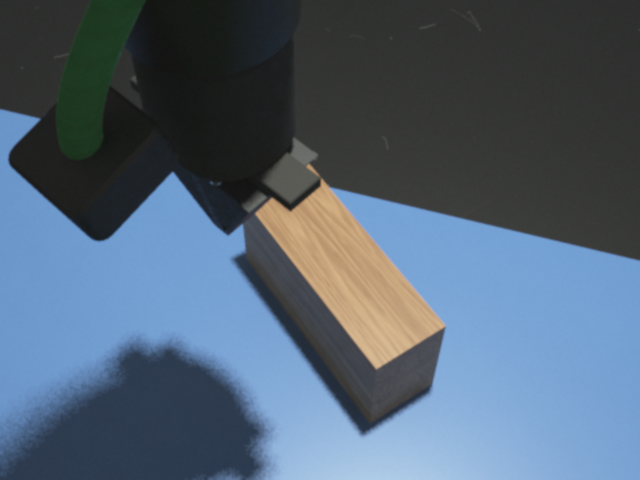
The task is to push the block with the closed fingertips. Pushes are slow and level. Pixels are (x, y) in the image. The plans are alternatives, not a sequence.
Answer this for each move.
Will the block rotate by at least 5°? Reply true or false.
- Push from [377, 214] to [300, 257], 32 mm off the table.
true
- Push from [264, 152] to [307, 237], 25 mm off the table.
false
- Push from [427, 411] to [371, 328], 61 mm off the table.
false
